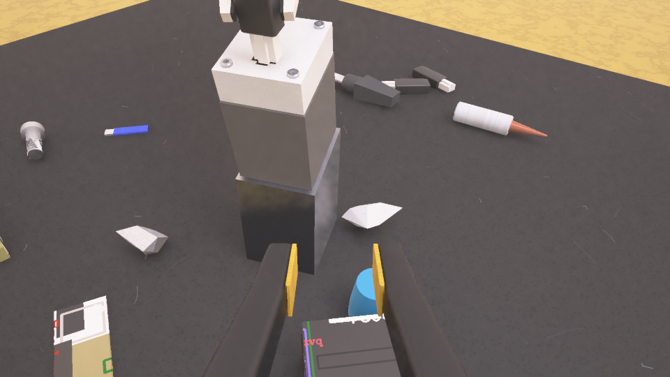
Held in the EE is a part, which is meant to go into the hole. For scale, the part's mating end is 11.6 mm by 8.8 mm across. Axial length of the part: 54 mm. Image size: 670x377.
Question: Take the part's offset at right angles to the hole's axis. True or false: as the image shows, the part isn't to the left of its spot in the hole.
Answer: True
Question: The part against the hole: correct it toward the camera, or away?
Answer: away
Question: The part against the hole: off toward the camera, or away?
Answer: toward the camera
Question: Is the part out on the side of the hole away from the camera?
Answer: No
